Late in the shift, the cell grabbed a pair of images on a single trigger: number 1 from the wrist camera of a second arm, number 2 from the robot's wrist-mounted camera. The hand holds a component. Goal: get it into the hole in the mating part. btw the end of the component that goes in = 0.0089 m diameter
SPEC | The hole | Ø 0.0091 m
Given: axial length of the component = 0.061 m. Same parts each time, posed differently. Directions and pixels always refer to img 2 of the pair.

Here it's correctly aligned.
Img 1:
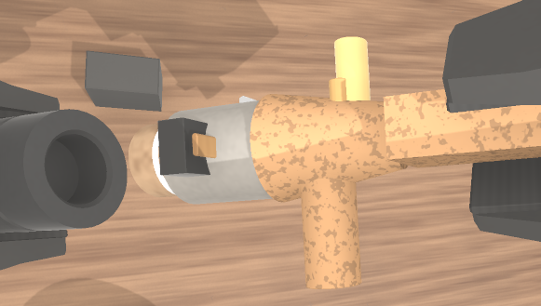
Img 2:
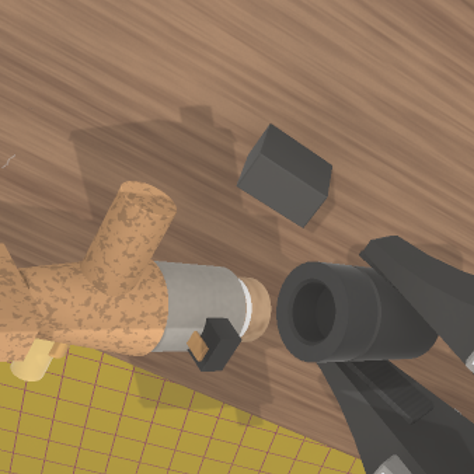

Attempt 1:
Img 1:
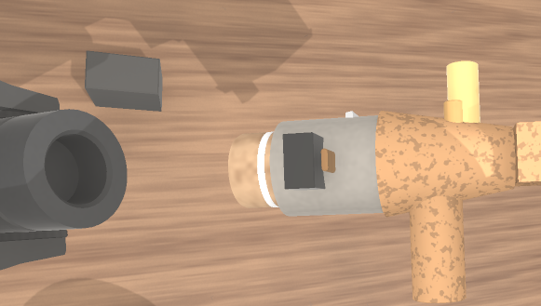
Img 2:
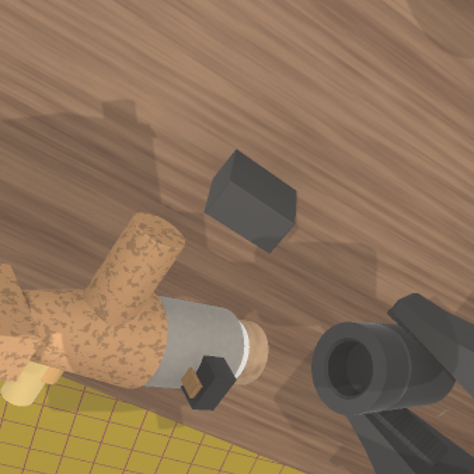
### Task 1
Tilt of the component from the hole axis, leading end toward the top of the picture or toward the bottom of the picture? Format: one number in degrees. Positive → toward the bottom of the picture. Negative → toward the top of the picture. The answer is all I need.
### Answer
7
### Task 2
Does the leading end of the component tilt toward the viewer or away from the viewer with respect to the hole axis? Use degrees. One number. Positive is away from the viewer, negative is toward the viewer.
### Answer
-5
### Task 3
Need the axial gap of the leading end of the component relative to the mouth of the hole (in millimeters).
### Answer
22.6 mm
